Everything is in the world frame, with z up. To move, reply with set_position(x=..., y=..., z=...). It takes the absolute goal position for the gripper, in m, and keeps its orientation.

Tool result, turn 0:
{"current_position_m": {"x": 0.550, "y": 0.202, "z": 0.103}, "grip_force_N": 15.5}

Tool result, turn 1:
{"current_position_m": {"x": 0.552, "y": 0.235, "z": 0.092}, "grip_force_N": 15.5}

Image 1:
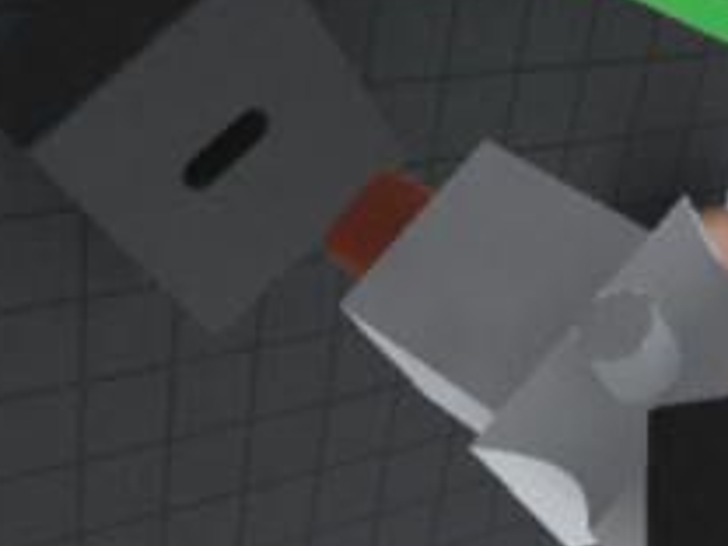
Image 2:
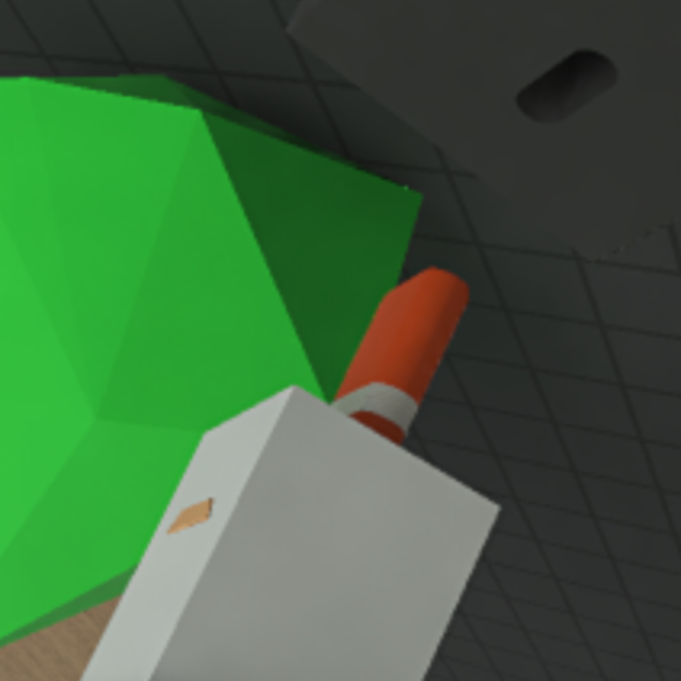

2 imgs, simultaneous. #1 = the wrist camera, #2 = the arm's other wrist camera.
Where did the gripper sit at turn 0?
{"x": 0.550, "y": 0.202, "z": 0.103}
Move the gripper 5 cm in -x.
set_position(x=0.502, y=0.235, z=0.092)
